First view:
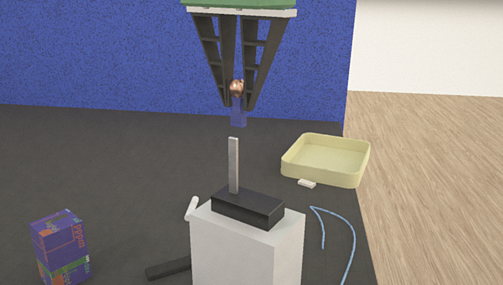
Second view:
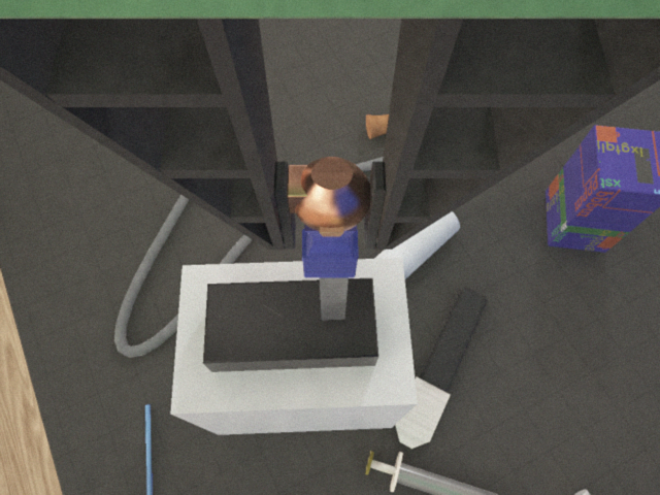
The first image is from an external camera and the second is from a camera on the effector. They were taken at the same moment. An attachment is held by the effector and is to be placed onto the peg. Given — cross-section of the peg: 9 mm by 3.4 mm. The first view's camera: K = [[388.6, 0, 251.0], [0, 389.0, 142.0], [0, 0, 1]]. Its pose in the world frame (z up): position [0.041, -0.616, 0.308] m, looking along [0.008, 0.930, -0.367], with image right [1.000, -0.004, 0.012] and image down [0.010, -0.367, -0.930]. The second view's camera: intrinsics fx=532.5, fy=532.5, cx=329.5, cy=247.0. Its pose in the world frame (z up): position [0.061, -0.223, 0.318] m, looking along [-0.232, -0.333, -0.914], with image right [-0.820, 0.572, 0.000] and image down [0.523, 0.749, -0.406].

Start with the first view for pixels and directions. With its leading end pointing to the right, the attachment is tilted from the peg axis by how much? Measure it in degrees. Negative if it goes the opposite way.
0.6

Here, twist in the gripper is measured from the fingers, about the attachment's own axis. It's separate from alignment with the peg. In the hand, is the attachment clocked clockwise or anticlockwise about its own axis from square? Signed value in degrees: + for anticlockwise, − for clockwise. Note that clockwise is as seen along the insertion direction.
0.4

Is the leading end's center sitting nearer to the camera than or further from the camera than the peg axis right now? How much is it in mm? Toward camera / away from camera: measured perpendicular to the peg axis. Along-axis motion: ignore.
4.6 mm further

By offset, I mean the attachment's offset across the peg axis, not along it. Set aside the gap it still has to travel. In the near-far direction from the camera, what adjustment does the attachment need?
Move it nearer the camera.

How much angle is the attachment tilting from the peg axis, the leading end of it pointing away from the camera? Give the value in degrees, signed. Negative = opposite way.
-0.2

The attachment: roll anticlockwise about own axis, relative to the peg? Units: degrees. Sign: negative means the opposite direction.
-1.8
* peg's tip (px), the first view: [233, 137]
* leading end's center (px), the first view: [238, 125]
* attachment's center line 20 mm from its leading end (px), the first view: [238, 105]
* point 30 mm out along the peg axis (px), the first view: [233, 106]
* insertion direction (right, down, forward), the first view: [-0.01, 0.93, 0.37]
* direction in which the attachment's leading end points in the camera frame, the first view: [0.00, 0.93, 0.36]
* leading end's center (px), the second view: [329, 264]
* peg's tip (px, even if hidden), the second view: [333, 255]
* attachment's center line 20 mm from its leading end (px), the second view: [330, 231]
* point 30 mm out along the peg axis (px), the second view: [334, 206]
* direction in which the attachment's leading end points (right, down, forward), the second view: [-0.01, 0.41, 0.91]
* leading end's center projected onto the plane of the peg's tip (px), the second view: [329, 277]
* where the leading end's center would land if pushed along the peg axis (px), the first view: [238, 135]

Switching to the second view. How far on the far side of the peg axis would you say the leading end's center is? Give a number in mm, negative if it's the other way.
-6.7

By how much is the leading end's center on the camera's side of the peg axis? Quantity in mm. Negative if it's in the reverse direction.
6.7
